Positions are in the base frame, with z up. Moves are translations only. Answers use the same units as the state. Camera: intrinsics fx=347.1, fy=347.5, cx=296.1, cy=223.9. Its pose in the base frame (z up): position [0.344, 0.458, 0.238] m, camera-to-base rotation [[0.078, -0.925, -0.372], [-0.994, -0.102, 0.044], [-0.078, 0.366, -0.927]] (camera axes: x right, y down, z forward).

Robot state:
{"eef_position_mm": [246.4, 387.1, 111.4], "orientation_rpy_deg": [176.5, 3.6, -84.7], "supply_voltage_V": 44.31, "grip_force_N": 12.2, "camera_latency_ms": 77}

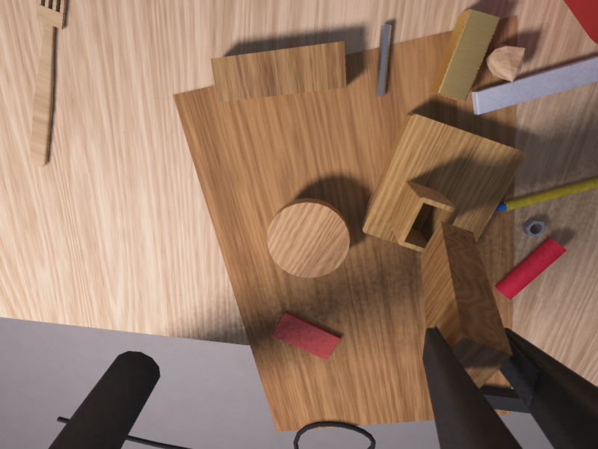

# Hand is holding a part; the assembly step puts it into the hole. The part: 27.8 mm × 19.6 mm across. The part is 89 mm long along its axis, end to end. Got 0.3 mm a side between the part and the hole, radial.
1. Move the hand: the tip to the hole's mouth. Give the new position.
[252.5, 396.2, 101.3]

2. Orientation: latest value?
[176.5, 3.6, -84.7]
